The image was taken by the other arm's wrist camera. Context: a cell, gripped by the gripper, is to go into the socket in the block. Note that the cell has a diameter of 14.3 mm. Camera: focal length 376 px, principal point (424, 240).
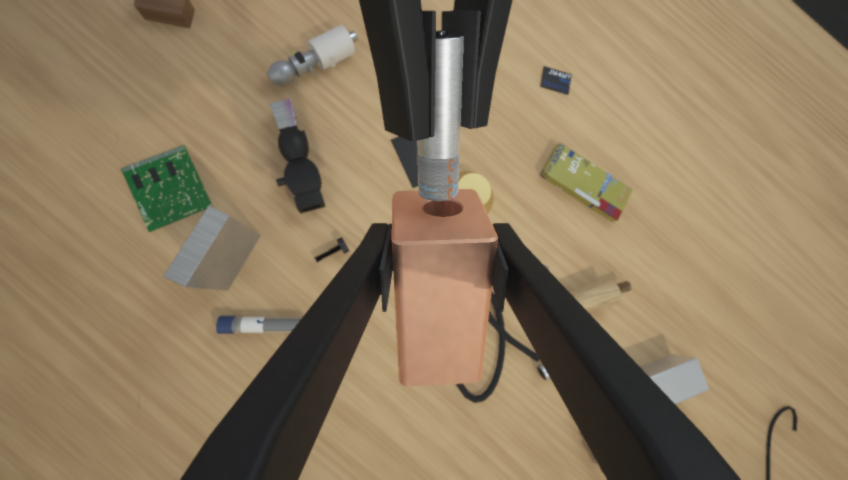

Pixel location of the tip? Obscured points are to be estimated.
(438, 193)

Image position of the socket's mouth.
(442, 206)

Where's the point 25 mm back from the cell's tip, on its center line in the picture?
(438, 123)

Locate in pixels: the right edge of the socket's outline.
(462, 207)

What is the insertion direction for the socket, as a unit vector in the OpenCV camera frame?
[0.00, 0.86, 0.52]

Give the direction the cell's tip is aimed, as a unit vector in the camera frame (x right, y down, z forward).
[0.02, 0.84, 0.54]

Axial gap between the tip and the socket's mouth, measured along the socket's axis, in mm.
6.2 mm

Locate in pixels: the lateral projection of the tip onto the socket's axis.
(442, 191)

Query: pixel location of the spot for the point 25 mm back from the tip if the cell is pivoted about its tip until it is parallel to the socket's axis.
(439, 122)

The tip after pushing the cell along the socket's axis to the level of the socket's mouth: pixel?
(437, 208)

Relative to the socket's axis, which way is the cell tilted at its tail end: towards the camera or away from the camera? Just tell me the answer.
Towards

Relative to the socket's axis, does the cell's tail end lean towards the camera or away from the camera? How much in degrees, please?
2° towards

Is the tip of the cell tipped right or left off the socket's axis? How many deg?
1° right

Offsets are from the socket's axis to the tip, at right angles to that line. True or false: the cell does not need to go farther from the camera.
False

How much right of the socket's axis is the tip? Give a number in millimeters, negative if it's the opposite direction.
-1.6
